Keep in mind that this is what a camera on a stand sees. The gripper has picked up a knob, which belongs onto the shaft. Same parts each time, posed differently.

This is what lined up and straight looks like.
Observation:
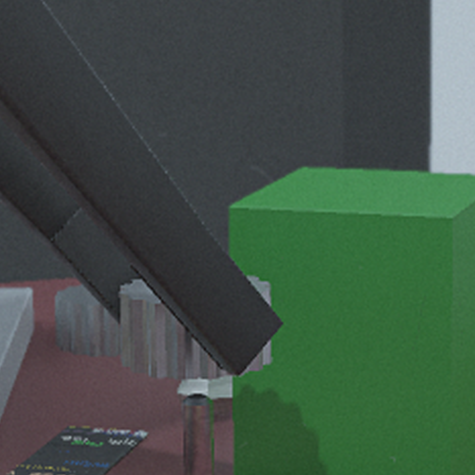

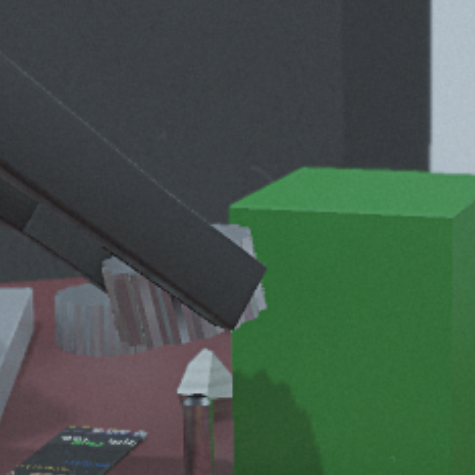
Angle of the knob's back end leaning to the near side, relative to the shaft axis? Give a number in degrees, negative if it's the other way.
3
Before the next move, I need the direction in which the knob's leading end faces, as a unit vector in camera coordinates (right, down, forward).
[0.24, 0.94, 0.25]

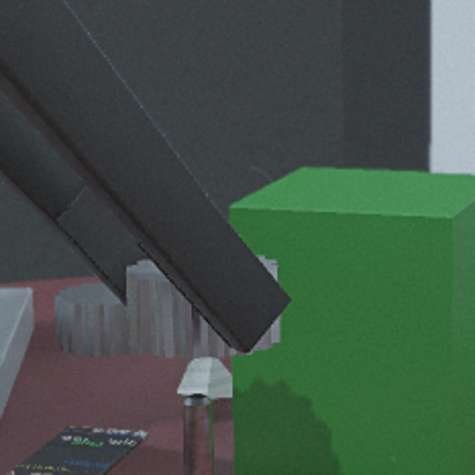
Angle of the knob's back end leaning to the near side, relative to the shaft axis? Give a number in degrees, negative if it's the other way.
-1
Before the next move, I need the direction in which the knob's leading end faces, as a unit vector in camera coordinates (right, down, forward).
[0.05, 0.98, 0.20]
